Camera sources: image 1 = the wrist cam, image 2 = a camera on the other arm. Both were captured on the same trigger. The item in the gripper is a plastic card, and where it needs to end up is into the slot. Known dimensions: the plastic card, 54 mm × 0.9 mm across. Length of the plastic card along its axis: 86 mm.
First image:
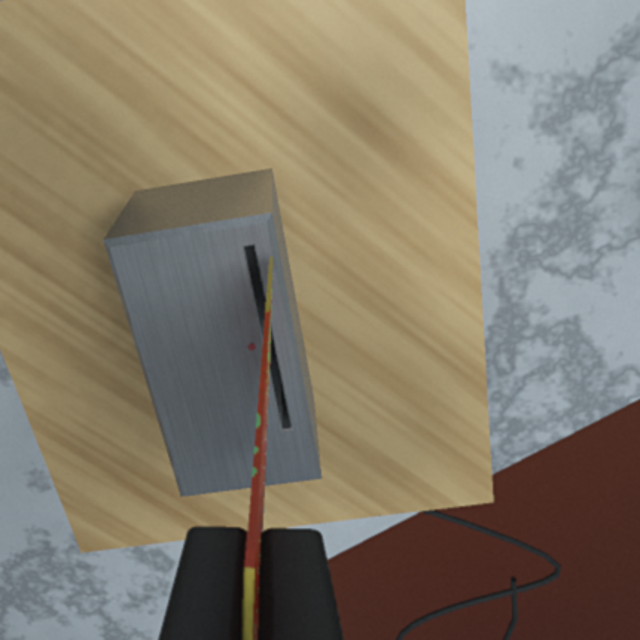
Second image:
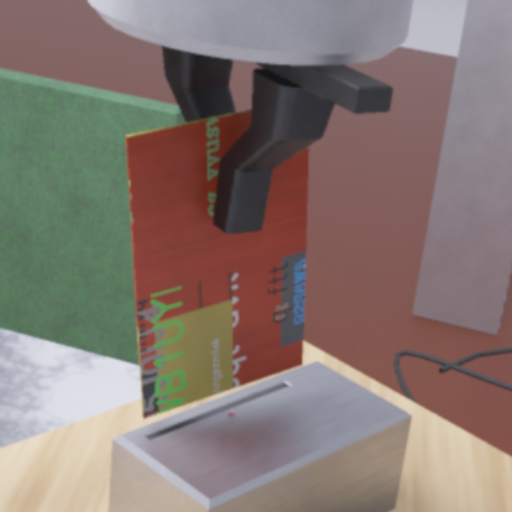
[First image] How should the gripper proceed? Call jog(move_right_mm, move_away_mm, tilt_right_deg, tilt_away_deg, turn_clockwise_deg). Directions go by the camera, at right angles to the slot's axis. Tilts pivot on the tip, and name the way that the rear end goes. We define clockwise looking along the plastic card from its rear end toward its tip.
jog(0.2, -0.7, 1, 7, -12)
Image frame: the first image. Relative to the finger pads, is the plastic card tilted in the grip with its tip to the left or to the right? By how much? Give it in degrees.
1.7° right
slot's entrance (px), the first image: (269,343)
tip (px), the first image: (268,360)
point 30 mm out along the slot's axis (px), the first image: (268,429)
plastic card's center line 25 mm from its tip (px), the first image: (264,422)
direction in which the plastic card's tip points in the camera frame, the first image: [0.03, -0.22, 0.97]
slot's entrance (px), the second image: (221,408)
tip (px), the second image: (225,390)
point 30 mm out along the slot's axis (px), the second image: (230,318)
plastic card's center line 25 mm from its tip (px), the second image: (224,318)
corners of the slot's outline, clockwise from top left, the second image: (144,435), (284,381), (290,384), (150,439)
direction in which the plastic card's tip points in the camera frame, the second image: [-0.02, 0.85, 0.52]
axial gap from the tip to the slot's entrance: 6.0 mm
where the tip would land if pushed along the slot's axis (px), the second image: (223,408)
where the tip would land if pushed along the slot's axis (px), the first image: (268,346)
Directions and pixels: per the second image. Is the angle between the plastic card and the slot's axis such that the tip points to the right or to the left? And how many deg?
5.4° right
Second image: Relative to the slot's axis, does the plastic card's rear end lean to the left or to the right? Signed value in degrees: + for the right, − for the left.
-5.4
